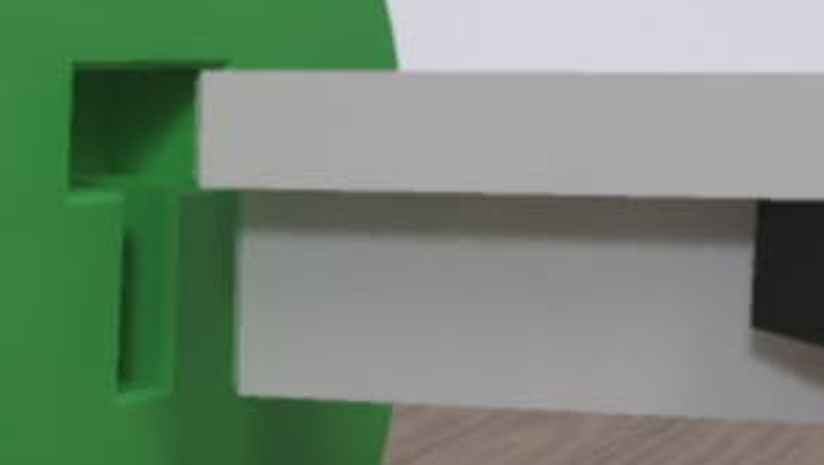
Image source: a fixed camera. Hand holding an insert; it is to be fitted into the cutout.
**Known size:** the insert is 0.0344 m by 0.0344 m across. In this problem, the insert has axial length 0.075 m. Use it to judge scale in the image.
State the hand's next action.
Tilt the insert's tail end 3° toward the bottom of the picture and 5° to the near side, pivoting on its tip. Roll it 3° counterclockwise, as seen from its tail end. Shift the insert 5.2 mm to the near side. Then slide it straight in.
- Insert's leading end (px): (248, 234)
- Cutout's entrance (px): (151, 230)
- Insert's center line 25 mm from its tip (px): (467, 240)
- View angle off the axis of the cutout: 62°
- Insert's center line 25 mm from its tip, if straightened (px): (459, 251)
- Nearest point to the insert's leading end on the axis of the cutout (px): (226, 236)
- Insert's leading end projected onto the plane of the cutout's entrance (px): (173, 228)
